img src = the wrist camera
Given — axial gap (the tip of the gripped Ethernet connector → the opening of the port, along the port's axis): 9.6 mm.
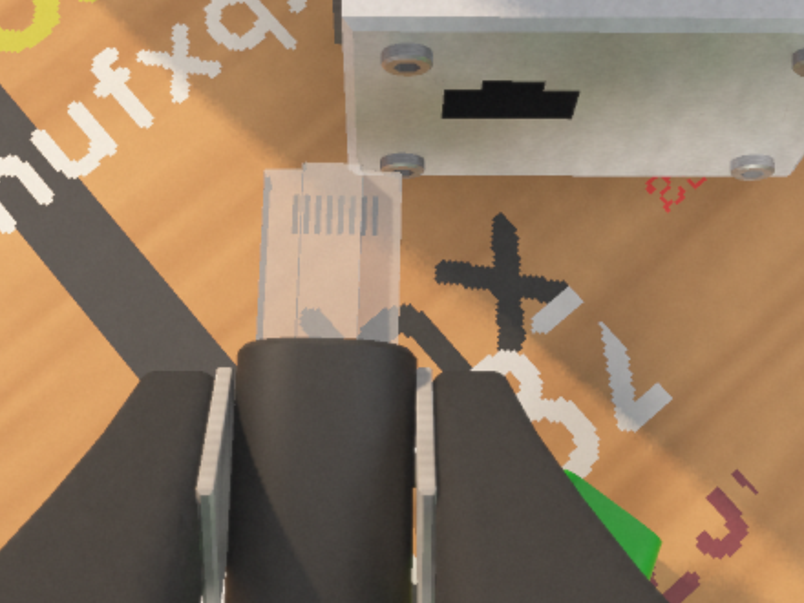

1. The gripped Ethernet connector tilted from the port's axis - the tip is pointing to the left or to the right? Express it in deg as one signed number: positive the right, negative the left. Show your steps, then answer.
Tip at [334, 180]
30 mm back along its center line: [321, 536]
If it were straight, that would be at [330, 534]
The difference has a component of 10.0 px to the left
At about 12.41 px/mm, that's 10.0 / 12.41 = 0.8 mm
Its back end leans asin(0.8 / 30) = 2° that way, so its tip points to the right
So: 2

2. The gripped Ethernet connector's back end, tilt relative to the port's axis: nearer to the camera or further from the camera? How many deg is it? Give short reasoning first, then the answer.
If it were straight, the gripped Ethernet connector would be seen about 71° from end-on
It's seen about 74° from end-on
Its back end leans 74 - 71 = 3° further from the camera, so its tip points nearer to the camera
So: 3 deg further

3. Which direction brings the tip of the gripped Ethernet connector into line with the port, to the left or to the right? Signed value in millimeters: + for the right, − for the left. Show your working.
Tip at [334, 180], port at [509, 104]
Gap along the axis ≈ 9.6 mm
Pushed straight in, it lands at [336, 76]
Its miss has a component of 173.1 px to the left
Scale that way ≈ 11.14 px/mm
Offset = 173.1 / 11.14 = 15.5 mm
So: 15.5

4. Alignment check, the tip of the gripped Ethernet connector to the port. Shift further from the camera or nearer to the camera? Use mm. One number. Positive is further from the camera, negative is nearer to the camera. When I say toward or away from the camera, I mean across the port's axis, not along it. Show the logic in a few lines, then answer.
Tip at [334, 180], port at [509, 104]
Gap along the axis ≈ 9.6 mm
Pushed straight in, it lands at [336, 76]
Its miss has a component of 29.7 px nearer to the camera
Scale that way ≈ 4.14 px/mm
Offset = 29.7 / 4.14 = 7.2 mm
So: 7.2
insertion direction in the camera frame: [0.00, -0.94, 0.34]
